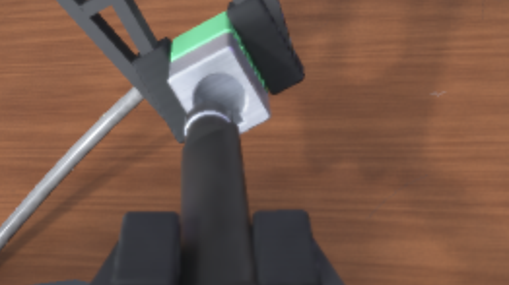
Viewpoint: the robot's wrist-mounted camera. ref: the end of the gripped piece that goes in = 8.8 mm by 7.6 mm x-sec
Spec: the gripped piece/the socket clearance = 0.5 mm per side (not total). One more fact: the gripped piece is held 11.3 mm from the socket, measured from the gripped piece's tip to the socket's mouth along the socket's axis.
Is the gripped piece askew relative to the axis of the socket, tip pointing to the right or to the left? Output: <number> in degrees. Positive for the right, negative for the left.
-1
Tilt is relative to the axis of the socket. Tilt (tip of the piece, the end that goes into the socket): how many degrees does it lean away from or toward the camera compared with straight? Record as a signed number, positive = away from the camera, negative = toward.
2°
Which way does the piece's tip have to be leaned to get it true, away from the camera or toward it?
Toward
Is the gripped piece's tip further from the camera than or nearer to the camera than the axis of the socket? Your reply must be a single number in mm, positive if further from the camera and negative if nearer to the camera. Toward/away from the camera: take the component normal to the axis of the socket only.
-0.2
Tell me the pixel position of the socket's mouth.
(220, 99)
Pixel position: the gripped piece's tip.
(209, 123)
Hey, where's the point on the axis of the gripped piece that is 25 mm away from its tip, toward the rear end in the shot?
(212, 184)
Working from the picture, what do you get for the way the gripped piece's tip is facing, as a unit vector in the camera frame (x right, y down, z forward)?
[-0.04, -0.32, 0.95]
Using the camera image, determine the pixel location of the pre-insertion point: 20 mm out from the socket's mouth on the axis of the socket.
(221, 145)
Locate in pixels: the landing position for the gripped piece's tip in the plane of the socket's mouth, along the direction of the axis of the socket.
(209, 98)
